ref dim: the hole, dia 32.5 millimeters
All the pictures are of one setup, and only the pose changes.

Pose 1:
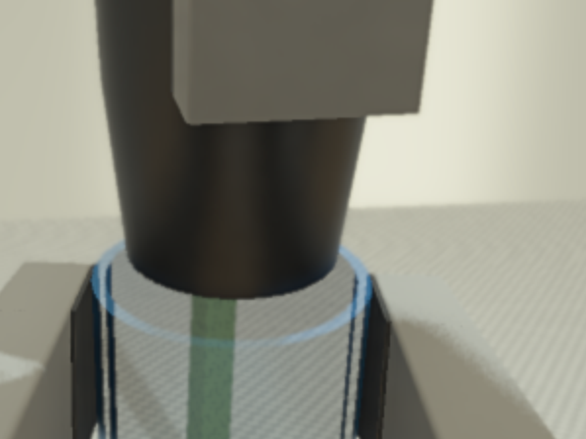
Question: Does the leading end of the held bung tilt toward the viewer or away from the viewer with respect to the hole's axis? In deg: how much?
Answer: 0°
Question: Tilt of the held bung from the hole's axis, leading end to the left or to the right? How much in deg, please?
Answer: 0°
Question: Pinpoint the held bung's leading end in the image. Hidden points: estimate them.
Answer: [231, 249]
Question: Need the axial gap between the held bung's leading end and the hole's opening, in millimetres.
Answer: 4 mm

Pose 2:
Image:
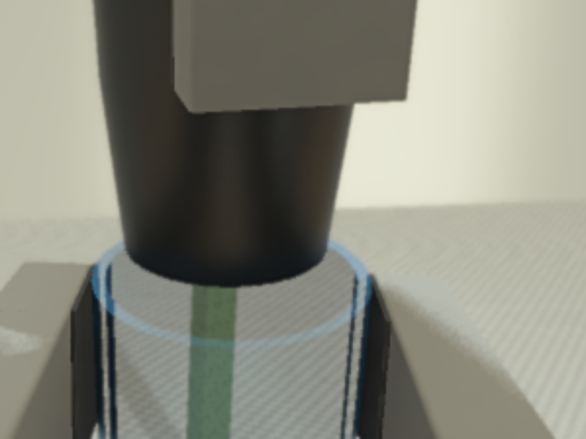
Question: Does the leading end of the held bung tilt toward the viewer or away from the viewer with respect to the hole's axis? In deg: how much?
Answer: toward, 2°
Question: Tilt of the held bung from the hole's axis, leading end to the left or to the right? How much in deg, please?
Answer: 0°
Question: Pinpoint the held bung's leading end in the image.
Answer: [225, 242]
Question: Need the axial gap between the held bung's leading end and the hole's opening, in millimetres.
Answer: 2 mm

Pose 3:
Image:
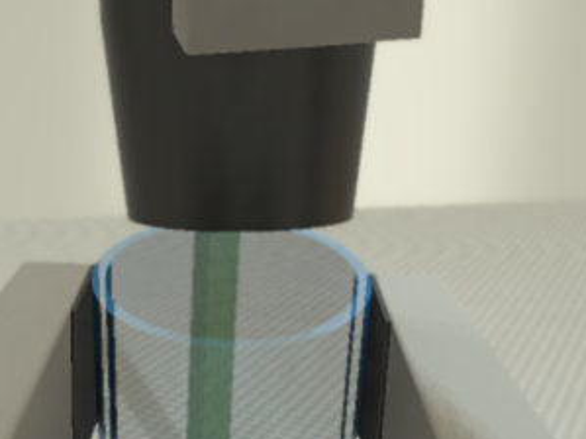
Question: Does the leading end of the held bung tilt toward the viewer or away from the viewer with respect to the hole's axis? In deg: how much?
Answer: toward, 16°
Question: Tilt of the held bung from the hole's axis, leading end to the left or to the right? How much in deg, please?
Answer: right, 2°
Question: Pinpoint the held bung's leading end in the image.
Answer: [240, 215]
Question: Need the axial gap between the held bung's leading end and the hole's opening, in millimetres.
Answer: 11 mm

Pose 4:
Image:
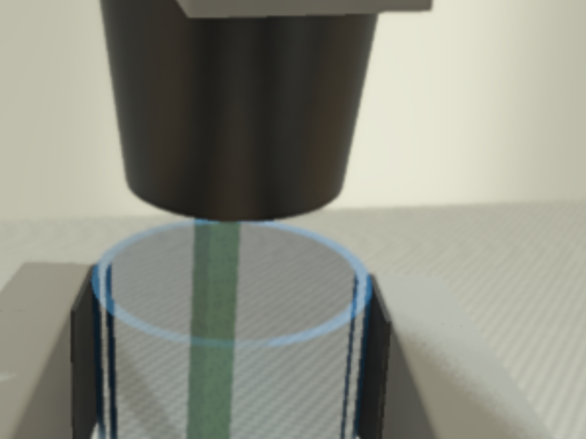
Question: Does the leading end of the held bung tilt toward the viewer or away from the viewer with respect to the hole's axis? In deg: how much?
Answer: 0°
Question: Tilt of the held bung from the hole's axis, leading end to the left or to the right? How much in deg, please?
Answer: 0°
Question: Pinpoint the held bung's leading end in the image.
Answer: [234, 177]
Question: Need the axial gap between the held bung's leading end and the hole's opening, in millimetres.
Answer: 14 mm

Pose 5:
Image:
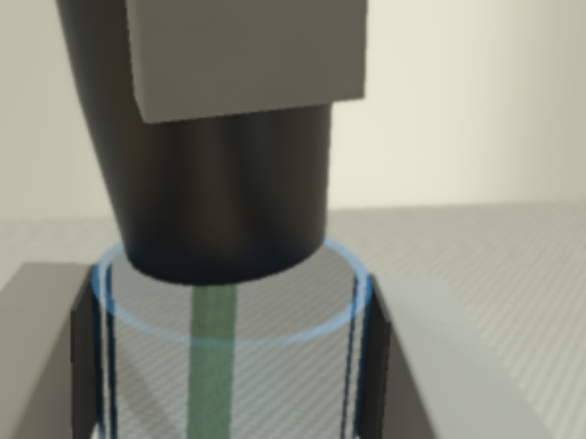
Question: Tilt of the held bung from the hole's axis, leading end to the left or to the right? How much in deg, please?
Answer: right, 8°
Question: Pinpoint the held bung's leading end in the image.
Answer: [225, 238]
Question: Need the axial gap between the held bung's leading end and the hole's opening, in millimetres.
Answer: 2 mm

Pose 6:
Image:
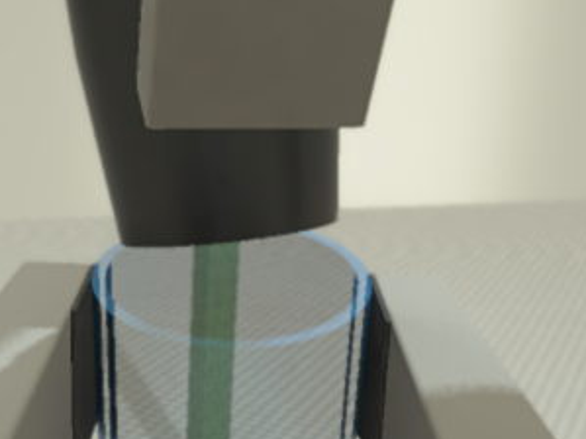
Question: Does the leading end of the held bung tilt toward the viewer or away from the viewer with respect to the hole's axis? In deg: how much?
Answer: toward, 19°
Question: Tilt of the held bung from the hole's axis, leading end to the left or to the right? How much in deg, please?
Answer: right, 8°
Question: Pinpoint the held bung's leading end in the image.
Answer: [229, 230]
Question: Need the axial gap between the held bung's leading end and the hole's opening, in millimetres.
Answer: 8 mm
